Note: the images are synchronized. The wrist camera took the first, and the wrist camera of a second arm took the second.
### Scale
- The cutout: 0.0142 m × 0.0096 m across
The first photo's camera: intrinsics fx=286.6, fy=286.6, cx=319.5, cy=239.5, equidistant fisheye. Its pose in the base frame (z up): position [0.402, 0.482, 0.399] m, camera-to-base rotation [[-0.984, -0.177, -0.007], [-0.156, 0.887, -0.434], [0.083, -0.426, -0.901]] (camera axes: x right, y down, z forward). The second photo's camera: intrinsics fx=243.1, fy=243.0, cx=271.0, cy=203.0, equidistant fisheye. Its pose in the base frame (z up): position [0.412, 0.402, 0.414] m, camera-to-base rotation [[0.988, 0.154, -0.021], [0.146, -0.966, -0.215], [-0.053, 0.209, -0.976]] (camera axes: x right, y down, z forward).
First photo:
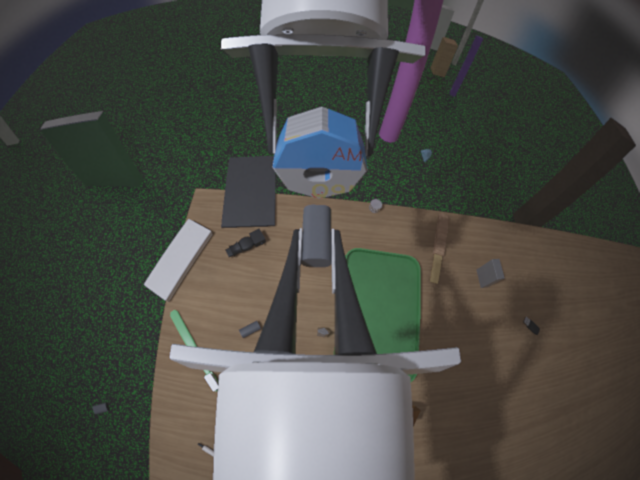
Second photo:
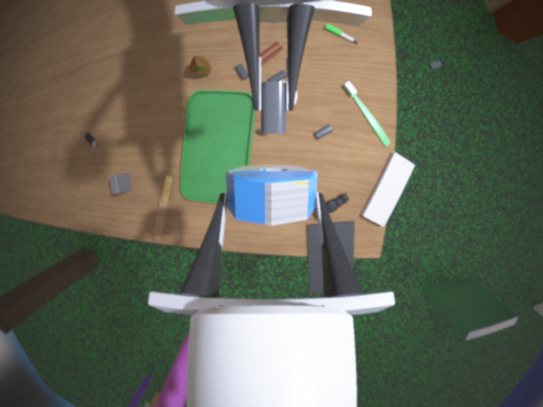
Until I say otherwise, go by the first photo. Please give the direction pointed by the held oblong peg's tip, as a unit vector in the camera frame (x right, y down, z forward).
[0.01, -0.86, 0.51]

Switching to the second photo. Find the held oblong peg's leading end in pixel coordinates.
[273, 133]

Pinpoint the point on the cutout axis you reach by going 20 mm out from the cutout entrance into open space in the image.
[273, 131]

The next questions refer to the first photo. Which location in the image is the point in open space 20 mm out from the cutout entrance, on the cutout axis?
[317, 206]

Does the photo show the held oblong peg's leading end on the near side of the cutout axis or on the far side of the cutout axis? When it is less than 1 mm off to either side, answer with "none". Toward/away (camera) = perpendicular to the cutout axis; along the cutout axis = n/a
far side

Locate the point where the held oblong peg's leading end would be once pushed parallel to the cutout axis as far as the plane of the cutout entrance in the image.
[317, 181]

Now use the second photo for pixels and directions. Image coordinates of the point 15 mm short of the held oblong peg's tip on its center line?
[273, 105]

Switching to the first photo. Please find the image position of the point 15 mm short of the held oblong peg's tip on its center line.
[316, 237]

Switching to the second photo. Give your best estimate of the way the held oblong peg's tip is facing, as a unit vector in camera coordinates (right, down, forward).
[-0.01, 0.96, 0.29]

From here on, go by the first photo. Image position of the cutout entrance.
[317, 174]

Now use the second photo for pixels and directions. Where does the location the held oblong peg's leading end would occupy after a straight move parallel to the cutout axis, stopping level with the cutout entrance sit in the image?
[273, 168]

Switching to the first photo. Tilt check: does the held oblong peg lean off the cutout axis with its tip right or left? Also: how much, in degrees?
0 degrees

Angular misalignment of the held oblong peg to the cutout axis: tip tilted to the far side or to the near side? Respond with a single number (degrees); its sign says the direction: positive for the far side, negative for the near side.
-1

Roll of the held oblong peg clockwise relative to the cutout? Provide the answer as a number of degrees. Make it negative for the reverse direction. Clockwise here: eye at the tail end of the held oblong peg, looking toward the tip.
-1

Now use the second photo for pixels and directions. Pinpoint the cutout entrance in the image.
[273, 169]

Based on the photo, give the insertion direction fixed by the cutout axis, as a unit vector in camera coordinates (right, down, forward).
[0.00, 0.95, 0.31]

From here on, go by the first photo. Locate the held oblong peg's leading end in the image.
[317, 210]
